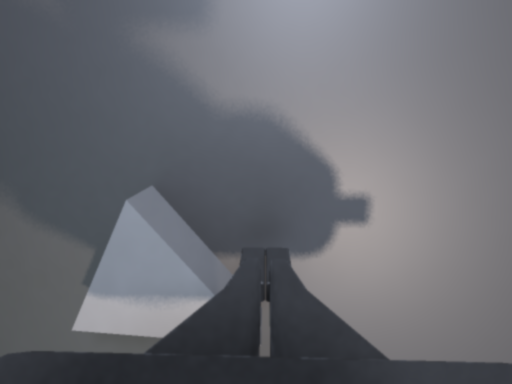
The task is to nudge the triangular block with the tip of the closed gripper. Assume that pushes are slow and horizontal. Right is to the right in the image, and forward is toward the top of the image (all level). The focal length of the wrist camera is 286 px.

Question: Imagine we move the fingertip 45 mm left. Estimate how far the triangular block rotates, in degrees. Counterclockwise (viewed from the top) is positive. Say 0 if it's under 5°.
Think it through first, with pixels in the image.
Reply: The push goes from (265, 255) to (163, 253).
In the image, it goes mostly left.
The center of mass is at (164, 279). Projected to the push's height, it's at (167, 274).
The push's line passes above the center of mass.
Pushing left, above the center of mass, turns it counterclockwise.
Answer: 14

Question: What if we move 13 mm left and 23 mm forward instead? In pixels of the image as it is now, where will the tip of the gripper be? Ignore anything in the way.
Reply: (233, 205)
